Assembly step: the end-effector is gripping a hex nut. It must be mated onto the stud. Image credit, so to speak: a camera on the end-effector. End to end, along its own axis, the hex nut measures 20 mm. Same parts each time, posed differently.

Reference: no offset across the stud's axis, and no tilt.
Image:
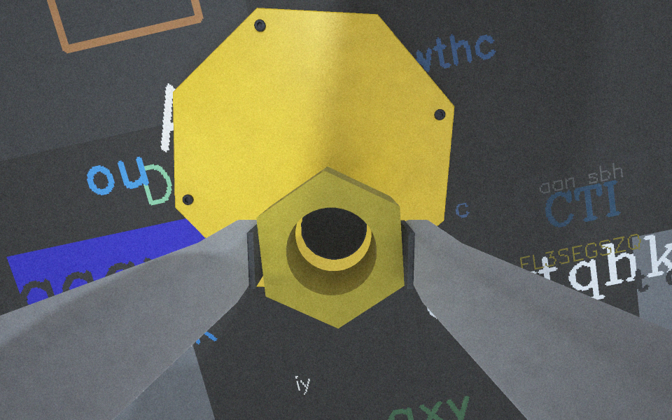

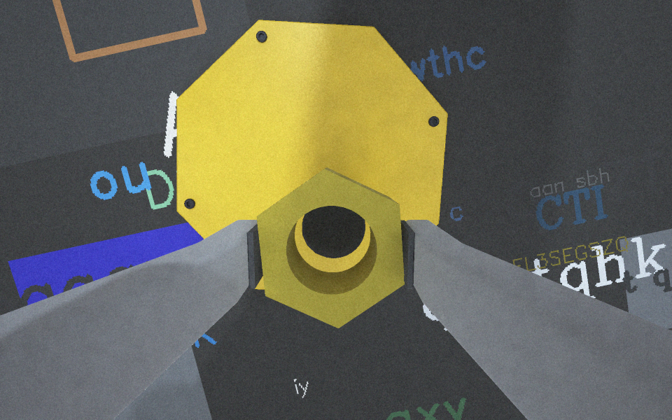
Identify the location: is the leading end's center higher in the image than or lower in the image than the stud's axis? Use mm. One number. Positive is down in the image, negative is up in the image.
0.0

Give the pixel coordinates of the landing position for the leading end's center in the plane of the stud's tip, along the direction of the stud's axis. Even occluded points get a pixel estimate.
[333, 227]

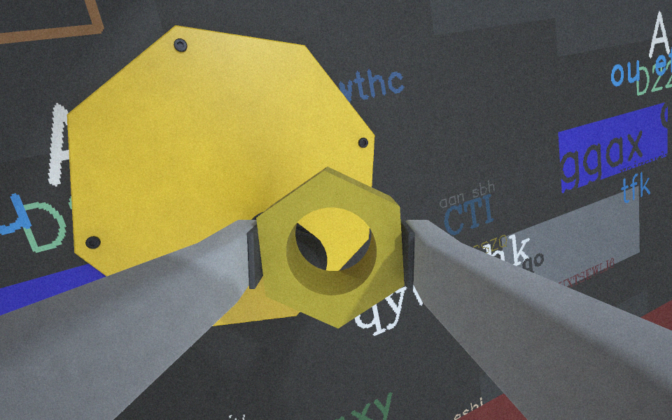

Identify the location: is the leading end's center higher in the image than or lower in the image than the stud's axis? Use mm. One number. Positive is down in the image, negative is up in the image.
-12.7

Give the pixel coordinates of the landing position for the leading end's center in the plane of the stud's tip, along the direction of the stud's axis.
[321, 227]

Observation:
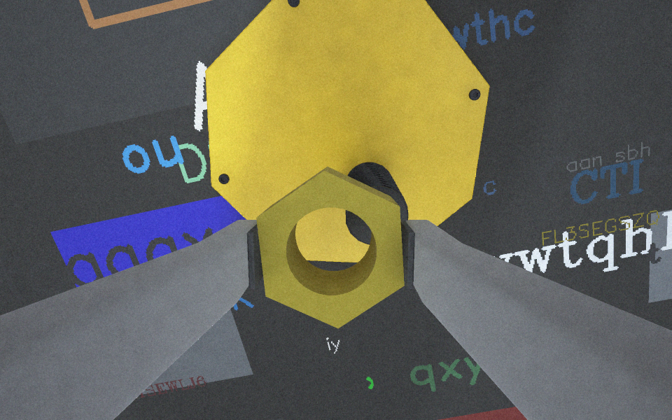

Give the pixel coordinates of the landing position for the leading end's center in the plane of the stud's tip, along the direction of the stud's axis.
[334, 217]
